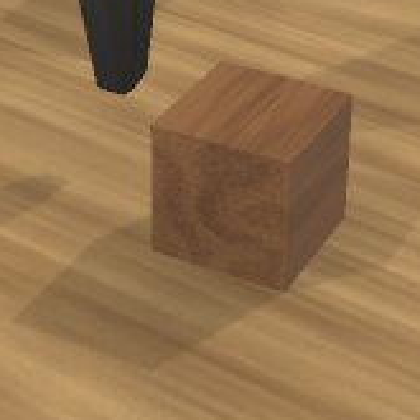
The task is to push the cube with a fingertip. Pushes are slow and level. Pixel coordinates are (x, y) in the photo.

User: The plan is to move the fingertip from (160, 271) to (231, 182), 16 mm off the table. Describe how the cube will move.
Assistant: It slides along with almost no turn.
